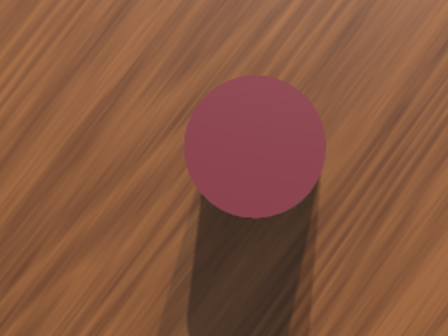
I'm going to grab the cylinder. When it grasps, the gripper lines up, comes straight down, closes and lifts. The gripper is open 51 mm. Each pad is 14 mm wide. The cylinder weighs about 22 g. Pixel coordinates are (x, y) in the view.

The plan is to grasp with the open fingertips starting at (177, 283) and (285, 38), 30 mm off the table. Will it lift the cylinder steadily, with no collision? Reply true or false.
true
